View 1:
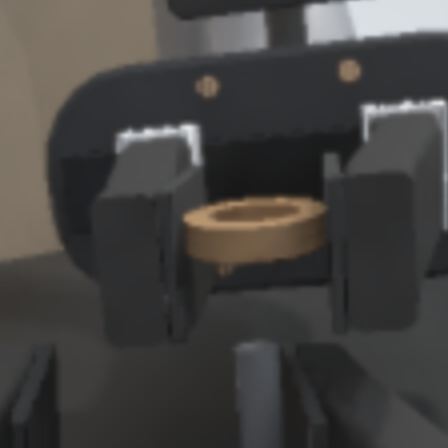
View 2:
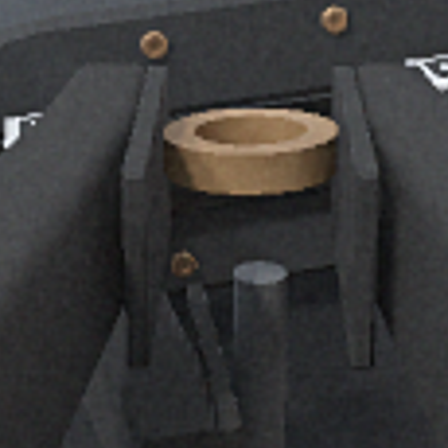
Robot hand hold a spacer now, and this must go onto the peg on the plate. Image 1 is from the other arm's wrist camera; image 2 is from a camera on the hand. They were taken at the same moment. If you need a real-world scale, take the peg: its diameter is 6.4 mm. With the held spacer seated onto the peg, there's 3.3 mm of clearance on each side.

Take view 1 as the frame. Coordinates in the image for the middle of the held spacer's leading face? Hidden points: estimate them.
(256, 246)
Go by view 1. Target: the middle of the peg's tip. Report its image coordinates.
(255, 347)
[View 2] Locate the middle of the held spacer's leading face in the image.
(251, 170)
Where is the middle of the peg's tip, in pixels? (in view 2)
(259, 272)
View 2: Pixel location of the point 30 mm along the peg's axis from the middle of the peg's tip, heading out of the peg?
(260, 30)
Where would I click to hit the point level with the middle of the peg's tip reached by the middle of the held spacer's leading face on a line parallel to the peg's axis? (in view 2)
(251, 281)
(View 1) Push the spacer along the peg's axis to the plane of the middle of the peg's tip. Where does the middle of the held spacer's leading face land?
(263, 342)
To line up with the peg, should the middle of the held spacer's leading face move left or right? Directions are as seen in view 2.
Right
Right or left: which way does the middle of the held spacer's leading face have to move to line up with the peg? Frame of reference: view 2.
Right
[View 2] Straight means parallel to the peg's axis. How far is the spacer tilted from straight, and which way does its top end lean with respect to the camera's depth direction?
3 degrees, top end away from the camera
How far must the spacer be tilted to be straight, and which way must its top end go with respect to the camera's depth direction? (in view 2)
3 degrees, top end toward the camera
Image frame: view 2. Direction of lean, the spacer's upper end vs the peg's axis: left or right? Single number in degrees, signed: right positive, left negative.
-1
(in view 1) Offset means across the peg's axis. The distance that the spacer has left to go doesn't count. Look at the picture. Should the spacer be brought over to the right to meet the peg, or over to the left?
left
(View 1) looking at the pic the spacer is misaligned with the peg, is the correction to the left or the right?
to the left
